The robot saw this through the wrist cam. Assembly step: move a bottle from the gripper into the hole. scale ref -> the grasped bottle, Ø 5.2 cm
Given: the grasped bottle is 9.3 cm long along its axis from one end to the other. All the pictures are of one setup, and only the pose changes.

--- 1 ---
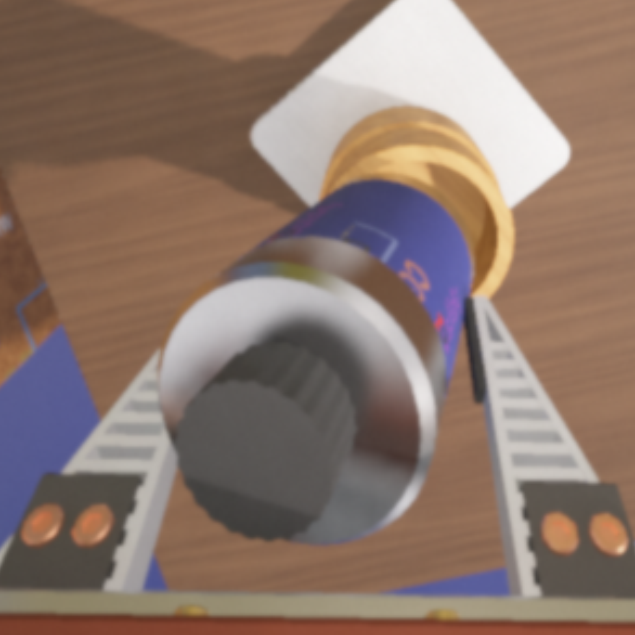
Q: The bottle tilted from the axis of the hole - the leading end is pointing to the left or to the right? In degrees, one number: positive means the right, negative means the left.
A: 13
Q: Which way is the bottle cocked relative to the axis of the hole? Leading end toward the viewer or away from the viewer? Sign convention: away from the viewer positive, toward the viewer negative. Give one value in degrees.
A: 7
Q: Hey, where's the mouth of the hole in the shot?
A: (414, 241)
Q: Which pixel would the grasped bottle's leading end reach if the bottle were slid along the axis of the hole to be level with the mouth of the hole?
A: (389, 242)

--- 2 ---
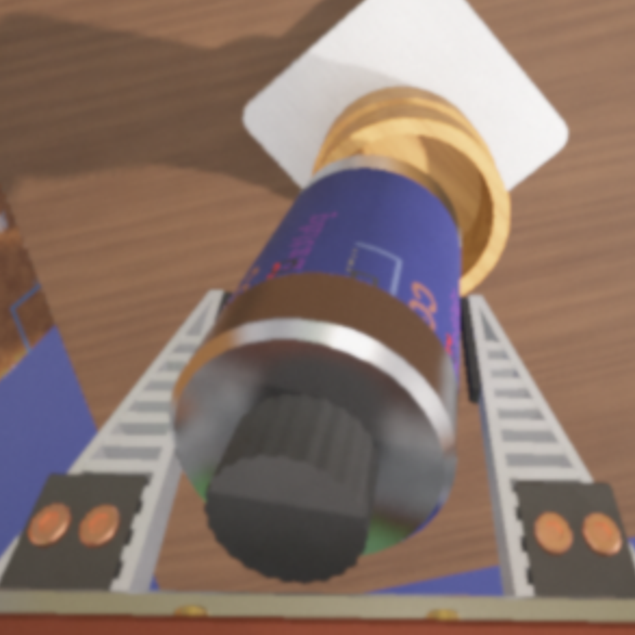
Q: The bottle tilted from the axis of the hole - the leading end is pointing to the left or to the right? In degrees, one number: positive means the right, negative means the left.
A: 8
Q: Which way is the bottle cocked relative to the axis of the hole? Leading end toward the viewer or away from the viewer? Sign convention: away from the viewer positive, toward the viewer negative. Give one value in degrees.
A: -5
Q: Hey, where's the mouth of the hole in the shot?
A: (408, 217)
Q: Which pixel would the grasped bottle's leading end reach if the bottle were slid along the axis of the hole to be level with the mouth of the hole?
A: (375, 225)
